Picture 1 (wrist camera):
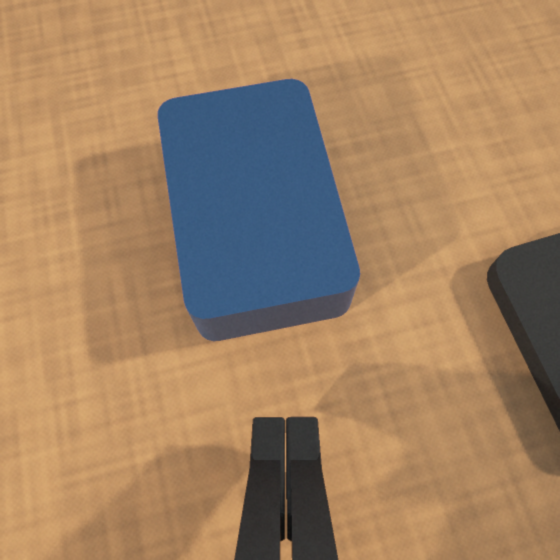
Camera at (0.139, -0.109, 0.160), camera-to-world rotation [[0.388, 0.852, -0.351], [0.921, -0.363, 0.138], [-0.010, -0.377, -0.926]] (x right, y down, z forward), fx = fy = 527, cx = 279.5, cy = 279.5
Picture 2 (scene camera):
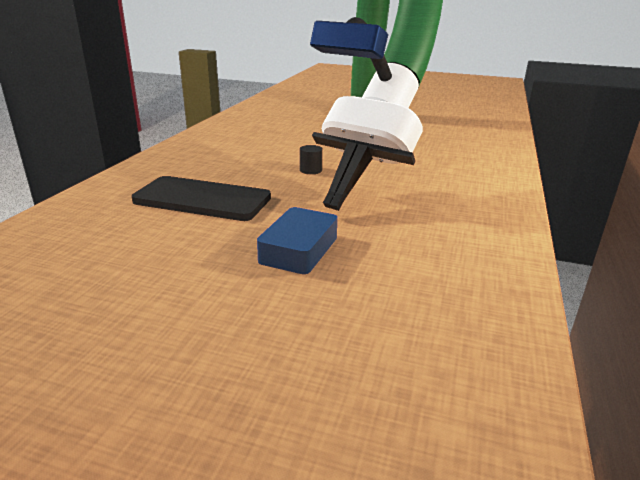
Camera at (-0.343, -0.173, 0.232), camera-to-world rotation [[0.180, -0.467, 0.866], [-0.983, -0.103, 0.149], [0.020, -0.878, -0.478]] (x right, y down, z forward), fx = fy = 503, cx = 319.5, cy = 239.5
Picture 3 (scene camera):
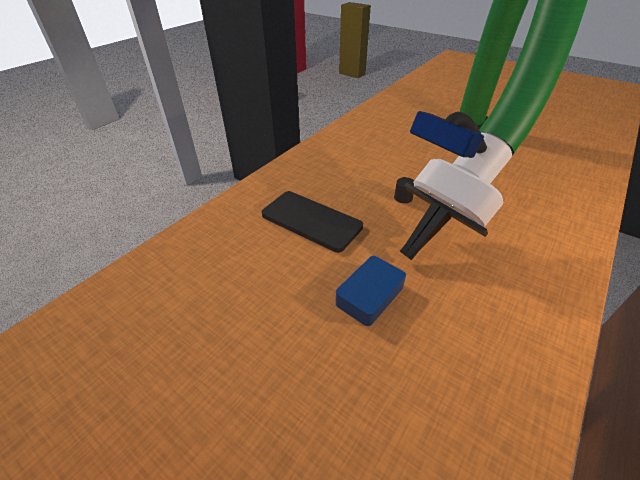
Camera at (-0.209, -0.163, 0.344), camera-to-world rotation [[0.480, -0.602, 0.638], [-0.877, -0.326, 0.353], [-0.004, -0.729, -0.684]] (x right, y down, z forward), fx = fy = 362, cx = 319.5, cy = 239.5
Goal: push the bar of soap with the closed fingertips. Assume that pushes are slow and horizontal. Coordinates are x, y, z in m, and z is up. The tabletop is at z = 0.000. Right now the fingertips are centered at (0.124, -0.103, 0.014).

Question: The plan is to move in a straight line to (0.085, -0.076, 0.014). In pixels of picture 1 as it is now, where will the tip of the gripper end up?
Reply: (316, 268)

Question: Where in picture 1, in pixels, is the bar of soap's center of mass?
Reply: (253, 206)

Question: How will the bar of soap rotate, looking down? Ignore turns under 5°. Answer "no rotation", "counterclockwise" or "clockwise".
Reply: counterclockwise

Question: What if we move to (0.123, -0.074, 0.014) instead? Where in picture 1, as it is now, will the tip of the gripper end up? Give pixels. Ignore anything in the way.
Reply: (378, 385)

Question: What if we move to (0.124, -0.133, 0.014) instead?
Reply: (176, 476)

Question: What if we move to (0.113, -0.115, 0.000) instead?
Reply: (232, 415)

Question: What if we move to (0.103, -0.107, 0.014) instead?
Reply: (241, 363)
